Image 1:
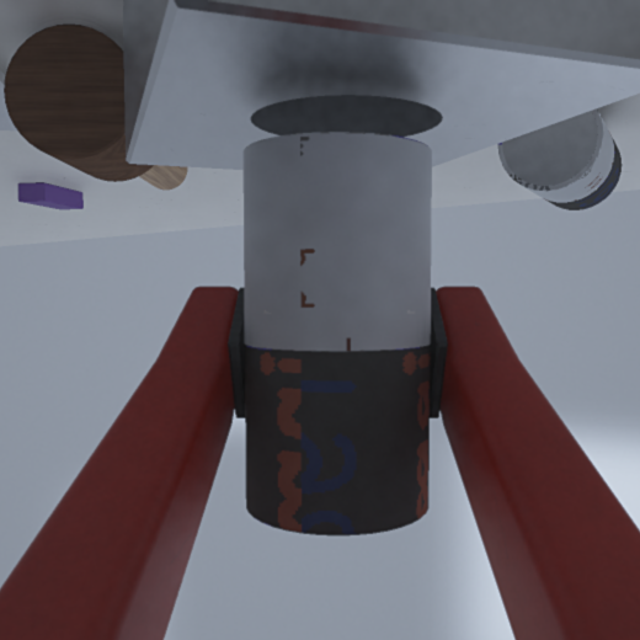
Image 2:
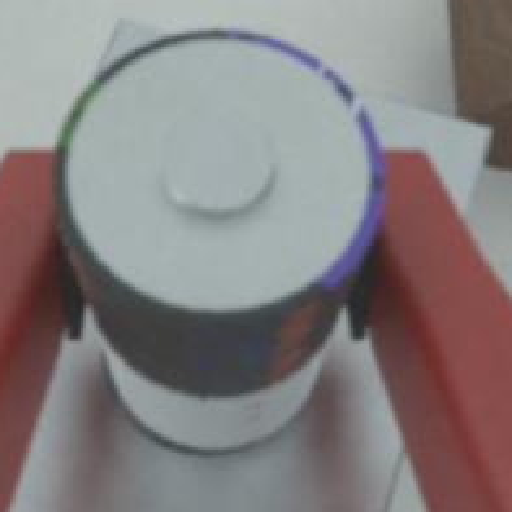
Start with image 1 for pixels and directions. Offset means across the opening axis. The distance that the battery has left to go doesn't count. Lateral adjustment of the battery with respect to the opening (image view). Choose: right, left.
Right
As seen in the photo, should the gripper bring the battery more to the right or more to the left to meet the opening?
It should bring it more to the right.
